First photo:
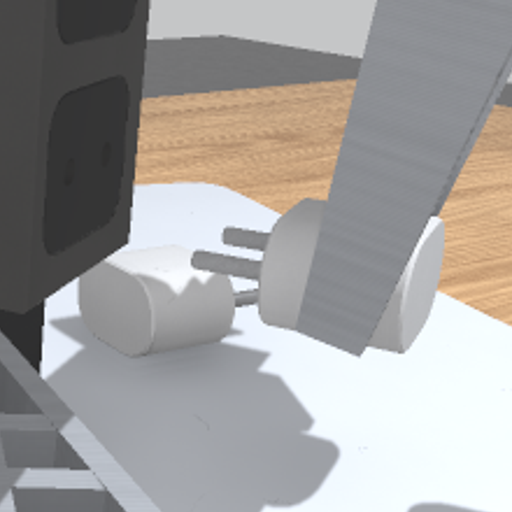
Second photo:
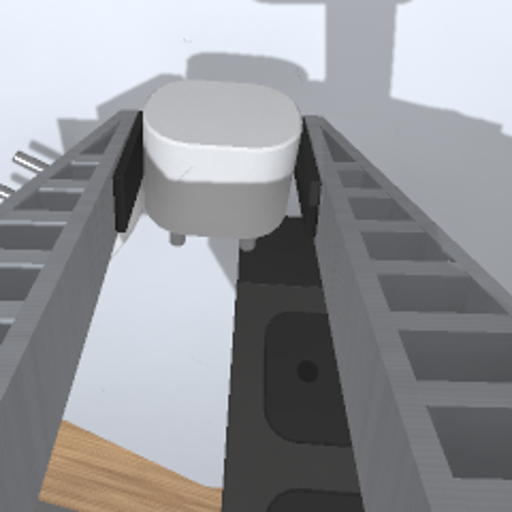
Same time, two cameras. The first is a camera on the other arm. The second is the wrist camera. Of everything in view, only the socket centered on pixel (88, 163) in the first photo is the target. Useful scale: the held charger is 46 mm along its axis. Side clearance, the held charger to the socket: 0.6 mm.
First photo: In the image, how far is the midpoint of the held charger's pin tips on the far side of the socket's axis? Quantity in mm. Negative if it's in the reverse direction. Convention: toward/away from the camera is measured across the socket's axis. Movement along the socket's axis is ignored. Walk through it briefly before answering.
The first photo: tip at [209, 246], socket at [88, 163]
The second photo: tip at [212, 243], socket at [345, 374]
Let g be the gap along the axis, d the offset away from the first photo's camera, and s the offset downward in the first photo
s ≈ 13.5 mm
In the first photo it looks 30.4 mm out along the axis: 0.93 g + 0.36 d - 0.01 s = 30.4
In the second photo it looks -42.1 mm across the axis (right is positive): -1.0 d - 0.06 s = -42.1
Solving: g = 16.9 mm, d = 41.3 mm
Final answer: 41.3
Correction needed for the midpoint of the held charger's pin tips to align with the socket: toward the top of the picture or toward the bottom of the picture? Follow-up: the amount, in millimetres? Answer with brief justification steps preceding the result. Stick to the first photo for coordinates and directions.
Tip at [209, 246], socket at [88, 163]
Gap along the axis ≈ 16.6 mm
Pushed straight in, it lands at [140, 234]
Its miss has a component of 61.2 px toward the bottom of the picture
Scale that way ≈ 4.52 px/mm
Offset = 61.2 / 4.52 = 13.5 mm
Final answer: 13.5 mm up
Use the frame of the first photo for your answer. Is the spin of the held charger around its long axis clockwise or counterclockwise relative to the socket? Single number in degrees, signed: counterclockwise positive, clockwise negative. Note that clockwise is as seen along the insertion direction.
3
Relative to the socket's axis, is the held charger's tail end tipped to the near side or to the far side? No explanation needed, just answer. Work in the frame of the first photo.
Near side
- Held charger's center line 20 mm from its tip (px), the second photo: [216, 192]
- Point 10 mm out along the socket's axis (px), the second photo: [351, 351]
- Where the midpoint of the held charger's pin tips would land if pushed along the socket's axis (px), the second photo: [212, 281]
